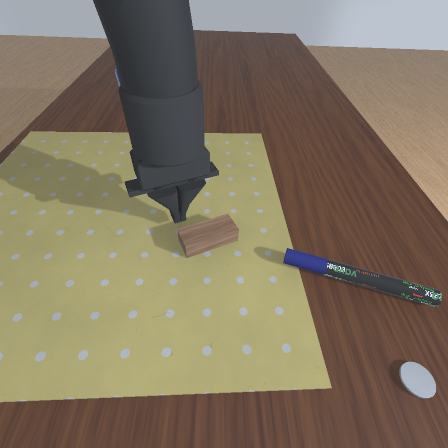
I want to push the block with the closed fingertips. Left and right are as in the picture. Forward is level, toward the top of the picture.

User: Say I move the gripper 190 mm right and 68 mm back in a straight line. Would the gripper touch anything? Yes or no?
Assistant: Yes
